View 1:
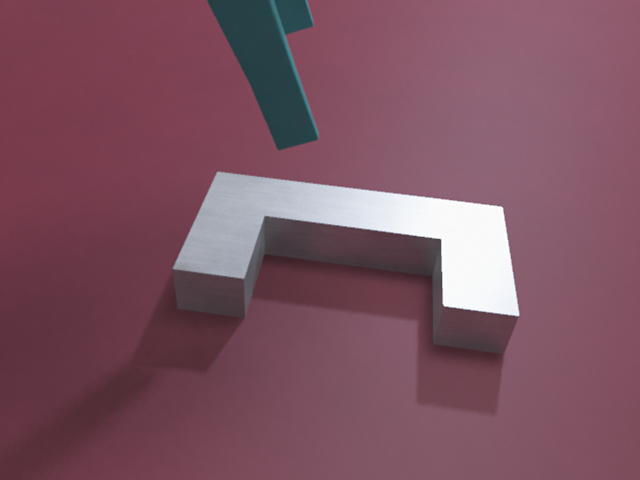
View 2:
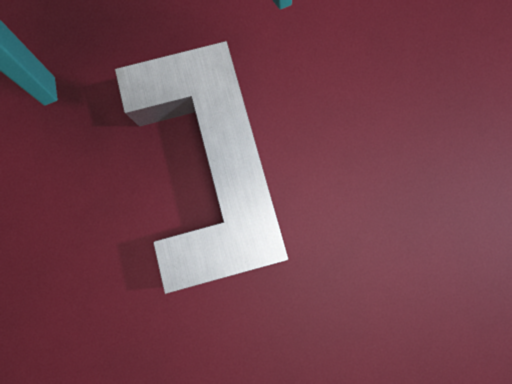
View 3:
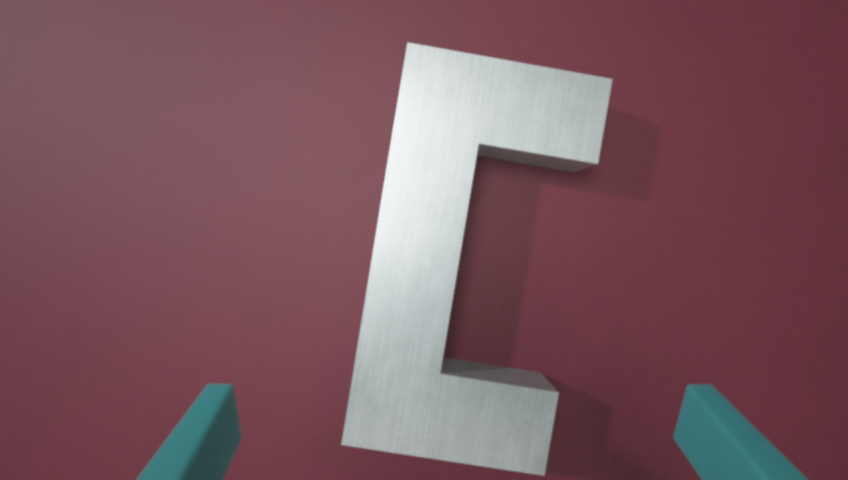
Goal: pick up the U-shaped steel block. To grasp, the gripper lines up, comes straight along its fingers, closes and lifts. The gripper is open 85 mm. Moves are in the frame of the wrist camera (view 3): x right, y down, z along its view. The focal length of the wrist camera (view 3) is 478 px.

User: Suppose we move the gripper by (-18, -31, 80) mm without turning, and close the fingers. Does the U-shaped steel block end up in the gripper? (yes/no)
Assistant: yes

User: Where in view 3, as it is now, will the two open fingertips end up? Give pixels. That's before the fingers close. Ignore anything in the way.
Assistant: (275, 244) and (513, 246)

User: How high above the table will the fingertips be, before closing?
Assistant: 7 mm

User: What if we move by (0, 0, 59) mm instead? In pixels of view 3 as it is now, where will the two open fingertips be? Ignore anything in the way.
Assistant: (311, 344) and (580, 345)

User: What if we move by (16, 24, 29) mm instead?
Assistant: (345, 469) and (680, 468)

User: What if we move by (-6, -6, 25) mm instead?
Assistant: (251, 352) and (600, 353)

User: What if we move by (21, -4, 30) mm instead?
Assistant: (366, 355) and (698, 356)
